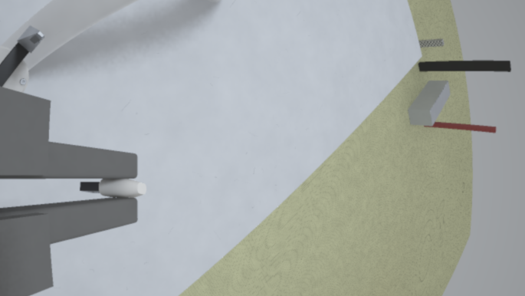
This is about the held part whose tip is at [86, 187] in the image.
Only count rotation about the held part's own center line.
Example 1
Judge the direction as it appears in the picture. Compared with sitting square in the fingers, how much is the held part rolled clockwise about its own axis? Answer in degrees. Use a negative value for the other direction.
8
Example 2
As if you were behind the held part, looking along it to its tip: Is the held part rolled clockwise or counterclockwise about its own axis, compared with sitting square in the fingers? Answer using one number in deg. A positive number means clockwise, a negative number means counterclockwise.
8
